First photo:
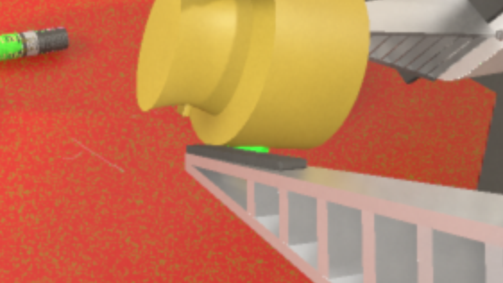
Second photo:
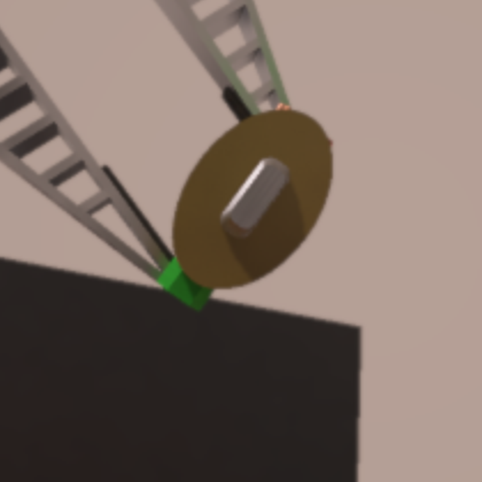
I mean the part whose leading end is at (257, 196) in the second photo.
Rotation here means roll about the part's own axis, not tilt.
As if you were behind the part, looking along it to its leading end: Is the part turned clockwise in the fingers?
Yes

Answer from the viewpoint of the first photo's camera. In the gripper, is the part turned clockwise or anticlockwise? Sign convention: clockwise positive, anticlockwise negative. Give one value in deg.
+19

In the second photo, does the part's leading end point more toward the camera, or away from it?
Toward

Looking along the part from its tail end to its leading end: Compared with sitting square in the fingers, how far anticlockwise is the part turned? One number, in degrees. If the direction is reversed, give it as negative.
-19
